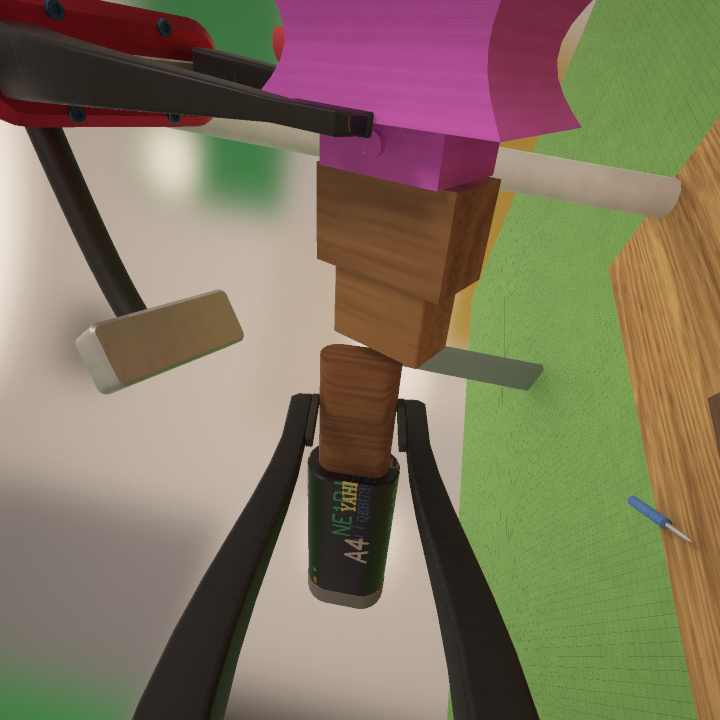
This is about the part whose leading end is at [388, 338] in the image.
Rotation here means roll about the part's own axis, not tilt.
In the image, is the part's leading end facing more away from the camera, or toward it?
Away

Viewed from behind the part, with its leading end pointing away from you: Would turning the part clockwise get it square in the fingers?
No

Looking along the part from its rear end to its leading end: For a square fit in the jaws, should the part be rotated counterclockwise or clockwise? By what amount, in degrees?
Counterclockwise, 2°
